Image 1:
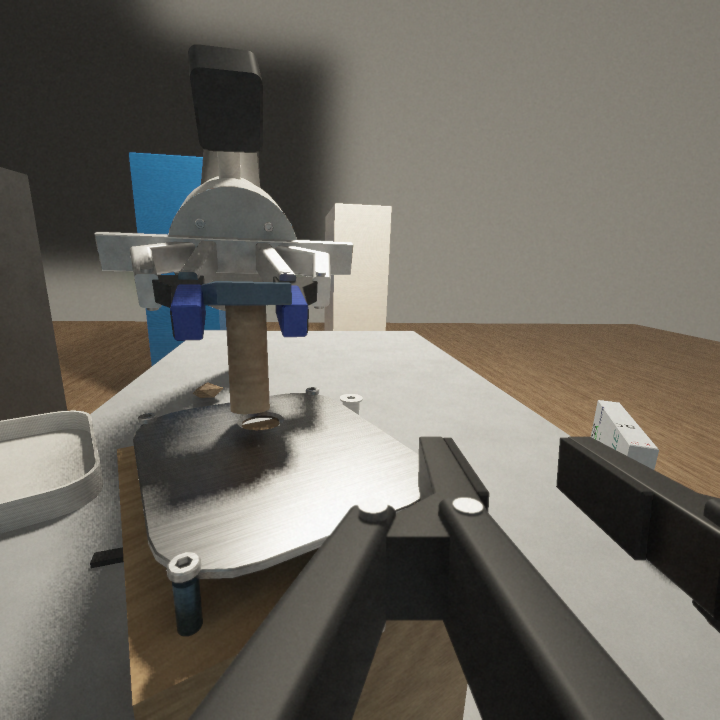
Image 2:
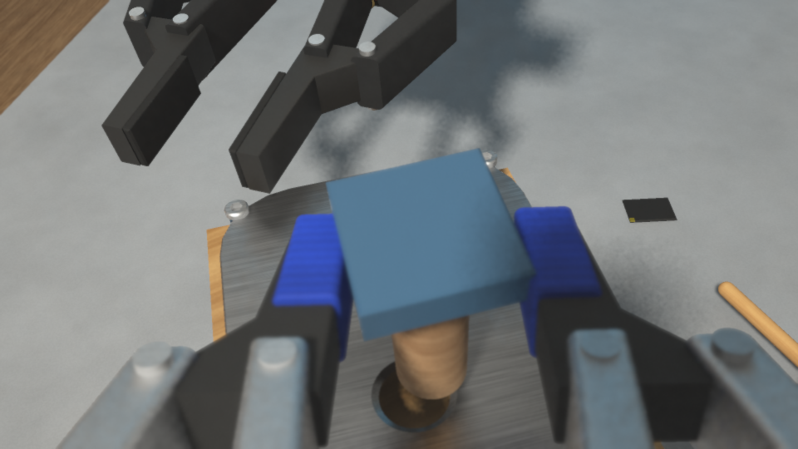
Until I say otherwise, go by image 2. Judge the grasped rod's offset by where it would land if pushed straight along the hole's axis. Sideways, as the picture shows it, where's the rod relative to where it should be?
Too far right

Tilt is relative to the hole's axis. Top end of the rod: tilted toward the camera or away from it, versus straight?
Toward

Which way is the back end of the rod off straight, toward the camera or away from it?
Toward the camera, by 7°.

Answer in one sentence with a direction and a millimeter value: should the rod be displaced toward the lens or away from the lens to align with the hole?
It should be displaced 2.2 mm toward the lens.

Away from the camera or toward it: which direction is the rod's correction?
Toward the camera.

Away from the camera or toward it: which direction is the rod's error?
Away from the camera.
